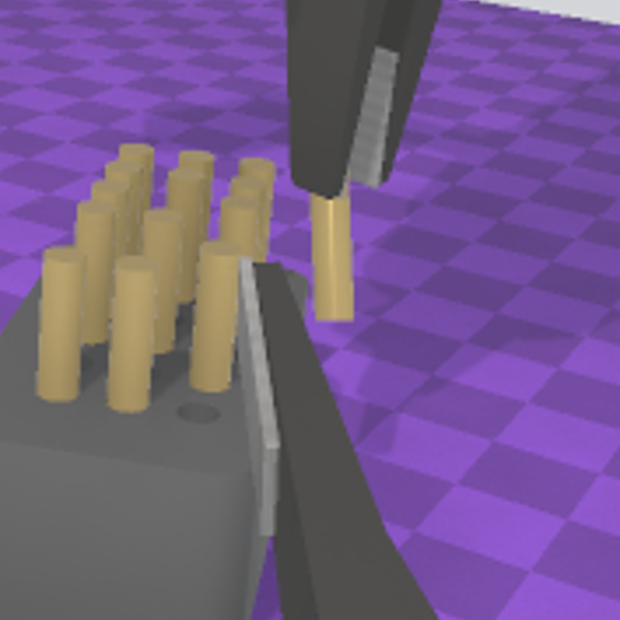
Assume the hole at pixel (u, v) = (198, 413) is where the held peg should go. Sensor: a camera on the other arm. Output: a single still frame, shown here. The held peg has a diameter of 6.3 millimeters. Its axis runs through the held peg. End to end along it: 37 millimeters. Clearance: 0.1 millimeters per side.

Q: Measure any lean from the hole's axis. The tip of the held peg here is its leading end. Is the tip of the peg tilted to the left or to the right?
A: The tip is tilted to the right.

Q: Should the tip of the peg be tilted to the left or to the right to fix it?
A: The tip should be tilted to the left.

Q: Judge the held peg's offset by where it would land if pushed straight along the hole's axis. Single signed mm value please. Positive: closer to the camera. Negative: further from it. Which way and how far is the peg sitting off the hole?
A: -26.6

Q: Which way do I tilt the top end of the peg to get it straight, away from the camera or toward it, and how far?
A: Toward the camera, 21.4 degrees

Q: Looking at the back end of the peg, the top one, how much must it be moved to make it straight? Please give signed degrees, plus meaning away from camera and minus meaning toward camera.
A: -21.4°

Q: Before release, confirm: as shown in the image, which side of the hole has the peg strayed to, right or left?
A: Right

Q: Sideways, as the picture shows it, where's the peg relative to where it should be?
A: Too far right
